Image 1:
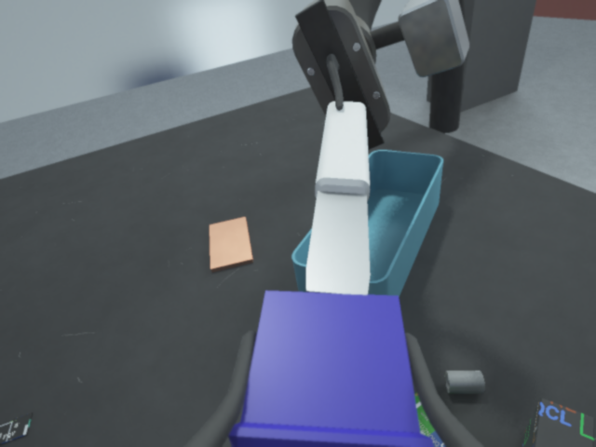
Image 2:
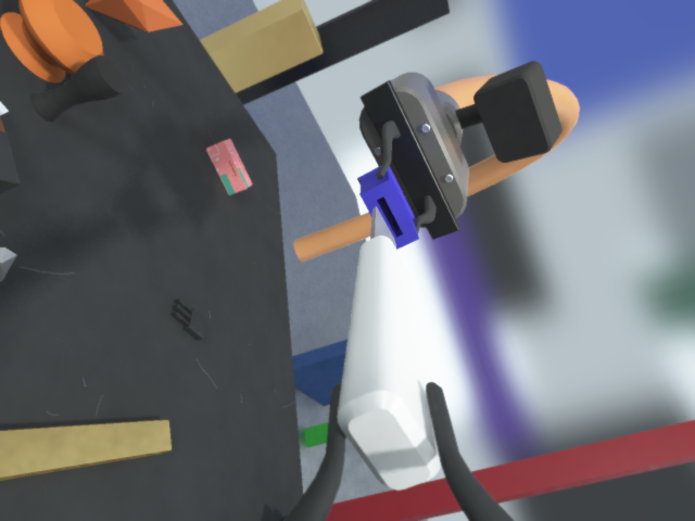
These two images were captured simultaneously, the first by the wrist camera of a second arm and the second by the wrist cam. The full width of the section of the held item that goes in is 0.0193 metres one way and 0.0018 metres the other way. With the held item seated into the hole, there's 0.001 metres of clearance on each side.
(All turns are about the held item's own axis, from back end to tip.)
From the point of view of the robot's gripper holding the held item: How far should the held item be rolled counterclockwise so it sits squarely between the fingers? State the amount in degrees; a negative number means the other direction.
-28.5

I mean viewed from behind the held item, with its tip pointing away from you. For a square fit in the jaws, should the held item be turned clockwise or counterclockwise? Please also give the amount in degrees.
Clockwise, 28.5 degrees
